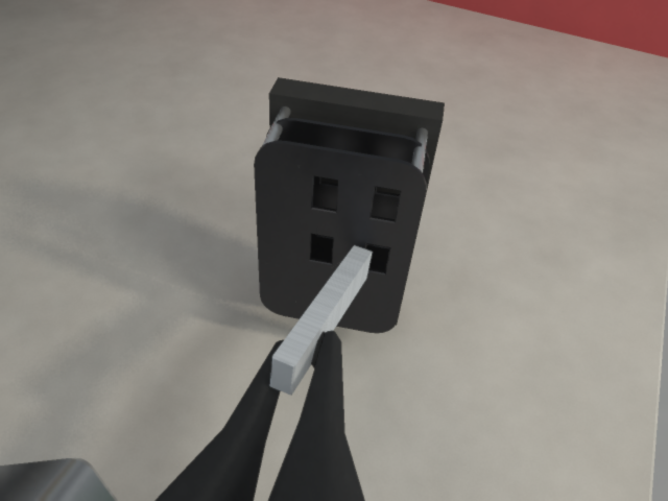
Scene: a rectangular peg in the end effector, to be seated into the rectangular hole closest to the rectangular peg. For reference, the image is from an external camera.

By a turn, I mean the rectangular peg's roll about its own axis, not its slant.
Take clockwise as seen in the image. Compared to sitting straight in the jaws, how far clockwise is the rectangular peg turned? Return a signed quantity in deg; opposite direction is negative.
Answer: +33

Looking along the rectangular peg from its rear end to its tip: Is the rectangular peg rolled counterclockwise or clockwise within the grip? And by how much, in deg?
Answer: 33 degrees clockwise
